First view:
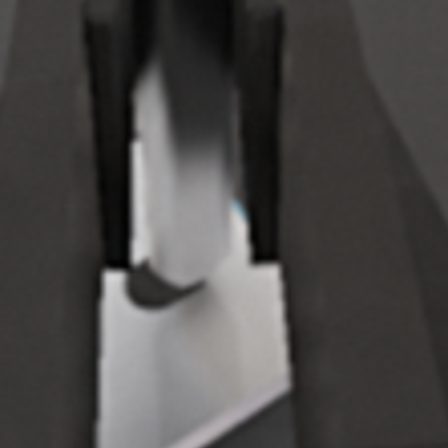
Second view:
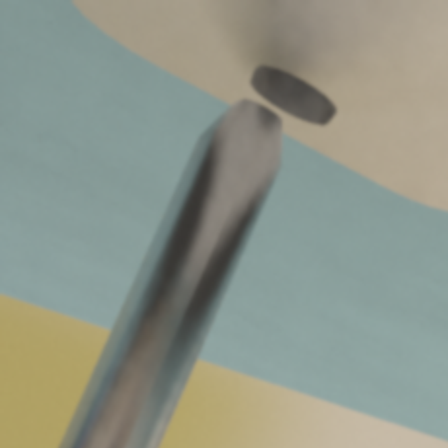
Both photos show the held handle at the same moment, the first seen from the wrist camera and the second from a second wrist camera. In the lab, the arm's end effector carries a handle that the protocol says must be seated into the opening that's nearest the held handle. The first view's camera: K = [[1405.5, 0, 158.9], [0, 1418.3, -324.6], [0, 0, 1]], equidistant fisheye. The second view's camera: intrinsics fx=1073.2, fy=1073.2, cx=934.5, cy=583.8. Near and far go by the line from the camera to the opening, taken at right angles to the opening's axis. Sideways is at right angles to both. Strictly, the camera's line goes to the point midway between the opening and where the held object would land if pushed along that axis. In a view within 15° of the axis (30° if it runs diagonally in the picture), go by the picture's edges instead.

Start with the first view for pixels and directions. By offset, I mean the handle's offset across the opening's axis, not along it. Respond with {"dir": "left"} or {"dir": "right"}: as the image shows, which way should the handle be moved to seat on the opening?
{"dir": "left"}
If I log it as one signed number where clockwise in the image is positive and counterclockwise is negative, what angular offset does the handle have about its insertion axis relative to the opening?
11.6°
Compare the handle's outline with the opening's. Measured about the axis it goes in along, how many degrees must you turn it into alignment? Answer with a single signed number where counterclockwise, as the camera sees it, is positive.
+11.6 degrees
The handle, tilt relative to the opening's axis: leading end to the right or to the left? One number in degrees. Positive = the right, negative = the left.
-0.3
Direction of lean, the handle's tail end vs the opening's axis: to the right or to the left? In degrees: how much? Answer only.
0.3° right
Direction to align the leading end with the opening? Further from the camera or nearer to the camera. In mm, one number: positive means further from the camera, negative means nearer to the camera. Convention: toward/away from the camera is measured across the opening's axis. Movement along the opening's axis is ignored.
0.5
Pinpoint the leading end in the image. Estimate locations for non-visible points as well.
[191, 269]
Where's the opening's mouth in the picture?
[166, 276]
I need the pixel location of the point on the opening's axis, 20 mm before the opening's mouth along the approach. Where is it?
[158, 179]
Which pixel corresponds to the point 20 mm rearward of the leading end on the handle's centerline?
[187, 169]
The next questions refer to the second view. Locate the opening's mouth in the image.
[293, 96]
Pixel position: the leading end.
[257, 112]
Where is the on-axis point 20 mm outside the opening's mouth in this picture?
[204, 299]
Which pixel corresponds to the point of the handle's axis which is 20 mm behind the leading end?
[167, 315]
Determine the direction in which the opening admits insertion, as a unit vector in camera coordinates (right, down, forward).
[0.29, -0.94, 0.16]
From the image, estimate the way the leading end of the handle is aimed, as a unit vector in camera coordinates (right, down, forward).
[0.29, -0.94, 0.15]
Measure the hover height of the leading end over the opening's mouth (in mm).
2.2
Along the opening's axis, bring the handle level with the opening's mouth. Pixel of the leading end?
[267, 90]
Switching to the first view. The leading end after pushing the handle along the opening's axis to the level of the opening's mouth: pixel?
[191, 279]
